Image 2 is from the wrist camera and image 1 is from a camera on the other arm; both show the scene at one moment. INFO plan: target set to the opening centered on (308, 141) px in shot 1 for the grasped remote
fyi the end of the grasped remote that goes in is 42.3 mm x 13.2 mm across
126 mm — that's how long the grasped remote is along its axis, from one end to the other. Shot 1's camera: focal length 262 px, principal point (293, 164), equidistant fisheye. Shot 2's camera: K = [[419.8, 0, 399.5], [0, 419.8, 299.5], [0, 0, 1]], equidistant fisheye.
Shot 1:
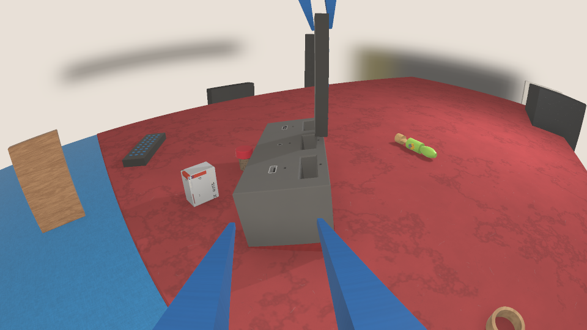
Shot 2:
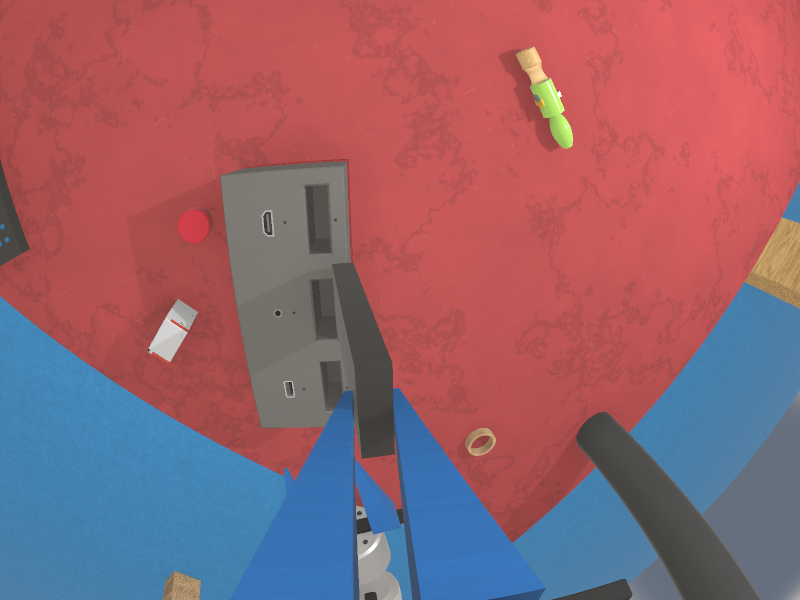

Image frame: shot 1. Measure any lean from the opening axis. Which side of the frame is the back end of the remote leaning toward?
Right
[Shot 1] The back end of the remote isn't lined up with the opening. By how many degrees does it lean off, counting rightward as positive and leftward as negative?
+7°
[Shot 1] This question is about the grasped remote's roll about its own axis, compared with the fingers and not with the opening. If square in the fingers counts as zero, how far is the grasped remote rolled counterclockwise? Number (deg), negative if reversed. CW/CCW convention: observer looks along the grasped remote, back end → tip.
0
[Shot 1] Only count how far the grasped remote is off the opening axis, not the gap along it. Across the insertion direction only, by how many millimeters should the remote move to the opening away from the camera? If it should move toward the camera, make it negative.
-13.0 mm
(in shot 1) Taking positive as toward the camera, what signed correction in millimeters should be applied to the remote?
+13.0 mm
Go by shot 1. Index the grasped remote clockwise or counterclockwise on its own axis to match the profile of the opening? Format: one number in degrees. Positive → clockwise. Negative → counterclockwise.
0
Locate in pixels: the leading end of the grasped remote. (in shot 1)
(320, 130)
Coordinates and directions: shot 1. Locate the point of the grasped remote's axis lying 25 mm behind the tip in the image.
(320, 108)
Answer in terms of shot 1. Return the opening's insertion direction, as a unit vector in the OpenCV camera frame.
[0.14, 0.89, 0.43]
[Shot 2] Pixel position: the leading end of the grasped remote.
(344, 295)
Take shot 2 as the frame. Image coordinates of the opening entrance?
(324, 311)
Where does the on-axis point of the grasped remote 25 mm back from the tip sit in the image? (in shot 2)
(348, 310)
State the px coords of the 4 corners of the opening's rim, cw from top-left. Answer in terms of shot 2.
(311, 281), (332, 280), (337, 340), (316, 340)
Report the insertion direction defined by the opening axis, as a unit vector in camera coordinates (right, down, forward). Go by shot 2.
[-0.09, -0.37, 0.92]
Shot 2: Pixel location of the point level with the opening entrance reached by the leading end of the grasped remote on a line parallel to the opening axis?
(344, 291)
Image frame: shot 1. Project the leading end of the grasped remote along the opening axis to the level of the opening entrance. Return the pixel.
(321, 135)
